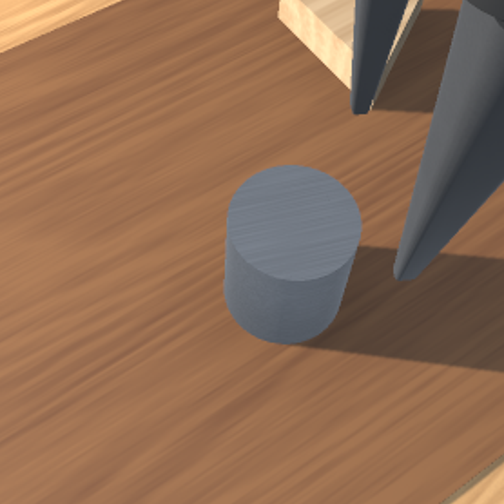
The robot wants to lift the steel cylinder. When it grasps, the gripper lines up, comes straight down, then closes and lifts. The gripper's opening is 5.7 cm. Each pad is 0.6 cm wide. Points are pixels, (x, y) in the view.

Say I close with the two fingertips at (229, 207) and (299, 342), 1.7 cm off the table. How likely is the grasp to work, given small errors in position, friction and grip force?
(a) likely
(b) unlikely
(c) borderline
c
